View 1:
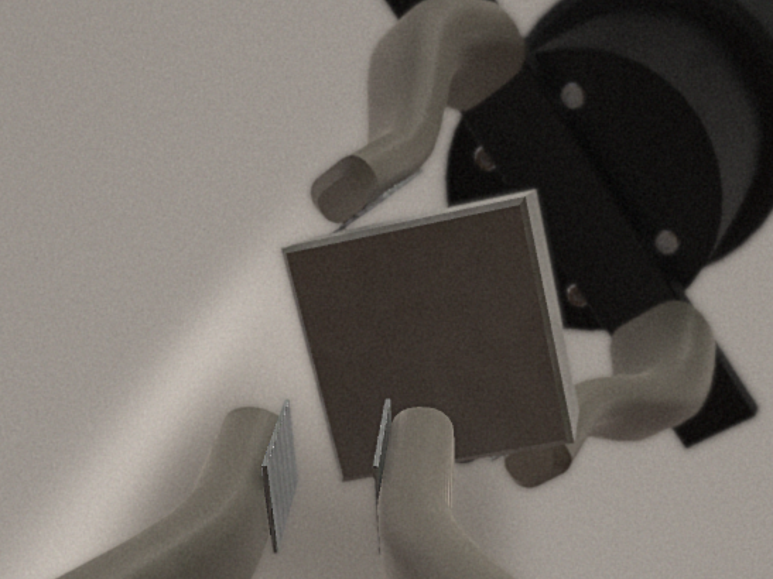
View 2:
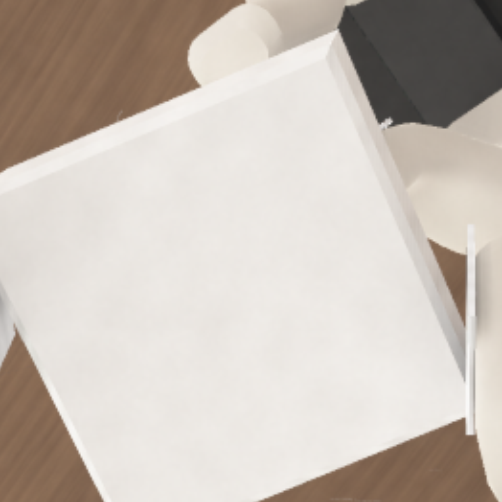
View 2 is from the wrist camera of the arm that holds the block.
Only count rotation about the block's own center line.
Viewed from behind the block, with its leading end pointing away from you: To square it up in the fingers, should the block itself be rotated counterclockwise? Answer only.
no
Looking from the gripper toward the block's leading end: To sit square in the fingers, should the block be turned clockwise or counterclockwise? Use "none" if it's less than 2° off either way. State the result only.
clockwise
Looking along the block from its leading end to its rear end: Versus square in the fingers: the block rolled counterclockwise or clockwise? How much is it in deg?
clockwise, 23°
